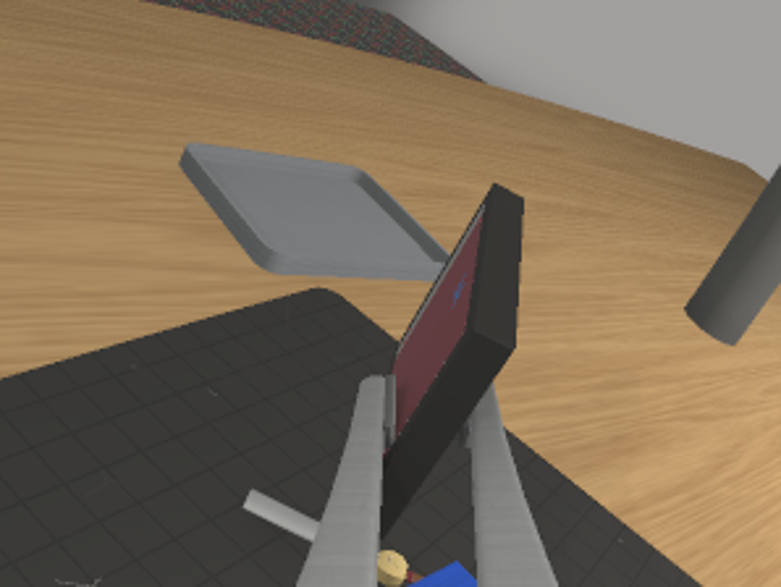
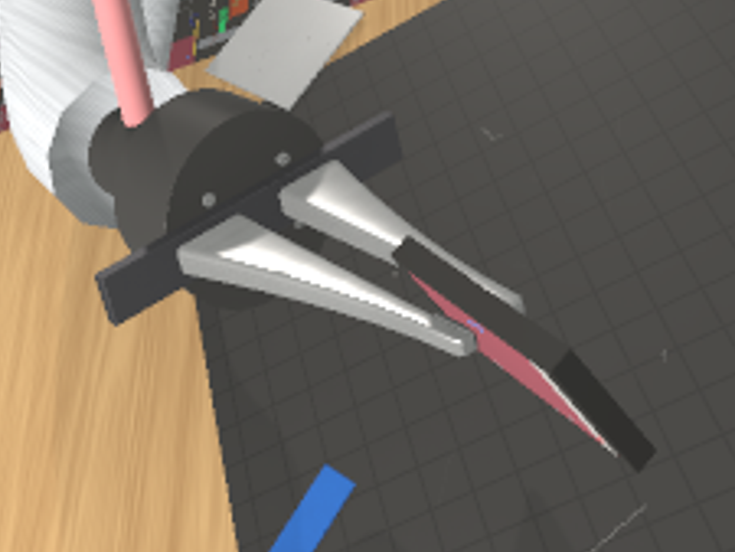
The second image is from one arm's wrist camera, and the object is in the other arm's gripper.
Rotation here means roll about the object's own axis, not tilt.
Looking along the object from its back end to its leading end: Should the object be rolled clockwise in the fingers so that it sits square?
no

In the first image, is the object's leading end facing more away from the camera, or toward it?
away

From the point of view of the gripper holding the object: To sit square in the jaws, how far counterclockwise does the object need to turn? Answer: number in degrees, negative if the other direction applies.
27
